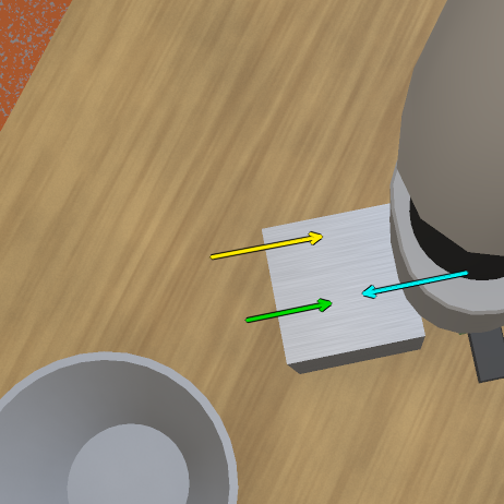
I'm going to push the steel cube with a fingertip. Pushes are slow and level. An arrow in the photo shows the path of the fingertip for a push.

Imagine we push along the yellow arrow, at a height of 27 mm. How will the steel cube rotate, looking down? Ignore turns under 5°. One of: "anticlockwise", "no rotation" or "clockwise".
clockwise
